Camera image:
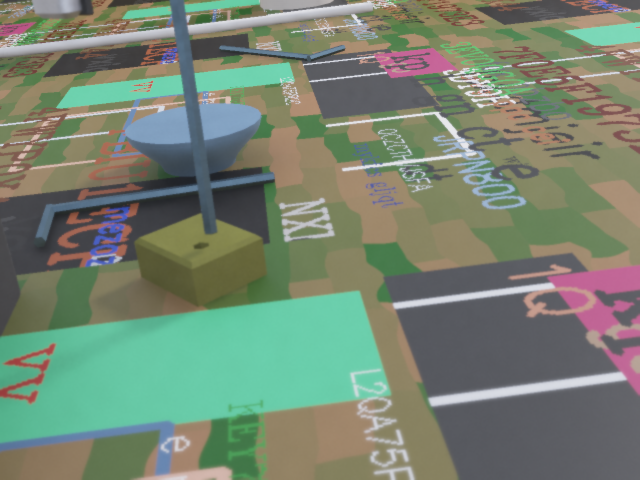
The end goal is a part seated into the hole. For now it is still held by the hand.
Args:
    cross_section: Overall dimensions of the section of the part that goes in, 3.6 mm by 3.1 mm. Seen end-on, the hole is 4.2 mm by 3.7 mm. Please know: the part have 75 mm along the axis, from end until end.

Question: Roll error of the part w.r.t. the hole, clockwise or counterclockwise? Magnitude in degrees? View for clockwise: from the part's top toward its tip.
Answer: Can't tell exactly from this view: somewhere between 24 degrees clockwise and 8 degrees counterclockwise. A closer look or another angle would help.
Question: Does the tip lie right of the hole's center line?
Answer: yes
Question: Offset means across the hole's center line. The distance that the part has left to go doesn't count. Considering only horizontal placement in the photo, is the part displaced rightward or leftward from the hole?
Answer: It's displaced rightward.
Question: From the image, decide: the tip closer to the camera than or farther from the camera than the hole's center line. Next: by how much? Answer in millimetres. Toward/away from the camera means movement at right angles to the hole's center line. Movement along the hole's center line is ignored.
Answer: 1.0 mm closer
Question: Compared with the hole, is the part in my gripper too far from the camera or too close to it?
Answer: It's too close to the camera.
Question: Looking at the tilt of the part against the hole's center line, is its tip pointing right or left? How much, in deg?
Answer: 1 degree left
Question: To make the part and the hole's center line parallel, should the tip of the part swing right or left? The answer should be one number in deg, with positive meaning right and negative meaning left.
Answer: 1
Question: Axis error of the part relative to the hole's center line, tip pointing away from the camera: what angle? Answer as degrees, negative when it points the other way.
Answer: -7
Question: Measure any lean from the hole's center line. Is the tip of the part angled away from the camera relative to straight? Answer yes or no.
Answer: no
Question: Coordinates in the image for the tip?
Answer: [211, 232]
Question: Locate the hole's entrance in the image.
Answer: [200, 245]
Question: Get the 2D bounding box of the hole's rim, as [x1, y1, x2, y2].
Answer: [193, 242, 208, 248]
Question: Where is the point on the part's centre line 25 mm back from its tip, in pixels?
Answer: [196, 132]
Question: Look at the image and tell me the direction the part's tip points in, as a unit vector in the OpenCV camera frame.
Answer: [0.10, 0.95, 0.30]
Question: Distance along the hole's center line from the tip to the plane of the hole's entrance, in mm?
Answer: 3.4 mm
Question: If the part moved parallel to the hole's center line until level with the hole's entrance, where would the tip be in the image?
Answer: [213, 245]
